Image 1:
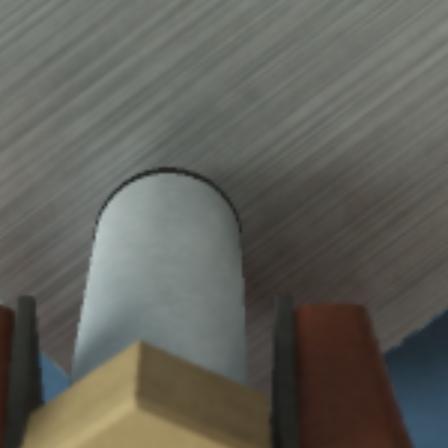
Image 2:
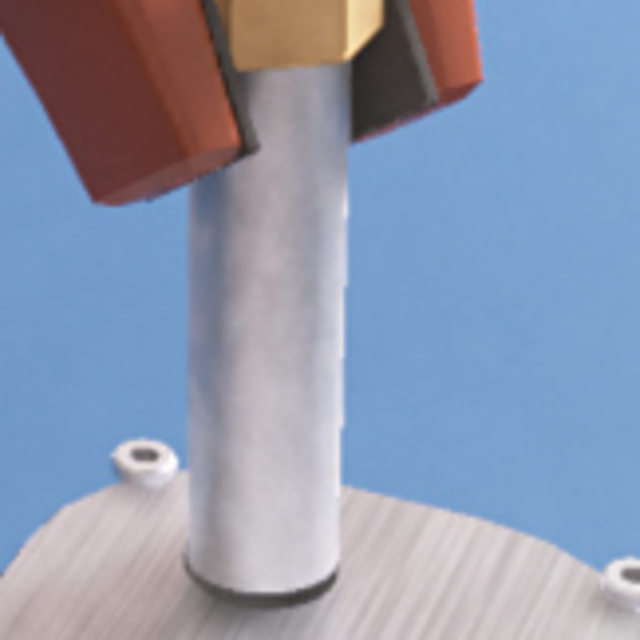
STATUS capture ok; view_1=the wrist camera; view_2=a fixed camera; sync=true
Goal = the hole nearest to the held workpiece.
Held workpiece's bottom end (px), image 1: (168, 243)
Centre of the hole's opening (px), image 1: (168, 241)
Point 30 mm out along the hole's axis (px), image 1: (161, 324)
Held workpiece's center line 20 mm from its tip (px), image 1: (162, 325)
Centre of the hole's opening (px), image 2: (260, 564)
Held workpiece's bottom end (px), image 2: (261, 556)
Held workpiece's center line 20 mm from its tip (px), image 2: (265, 338)
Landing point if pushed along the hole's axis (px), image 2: (260, 564)
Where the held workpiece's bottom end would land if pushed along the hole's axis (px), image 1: (168, 241)
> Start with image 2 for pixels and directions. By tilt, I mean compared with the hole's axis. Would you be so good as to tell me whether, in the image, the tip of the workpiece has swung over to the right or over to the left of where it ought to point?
It has swung 4° over to the right.
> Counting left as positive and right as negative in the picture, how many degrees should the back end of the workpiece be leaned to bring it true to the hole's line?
-4°
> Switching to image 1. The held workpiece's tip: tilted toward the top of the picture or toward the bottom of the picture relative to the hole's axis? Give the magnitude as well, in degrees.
7° up
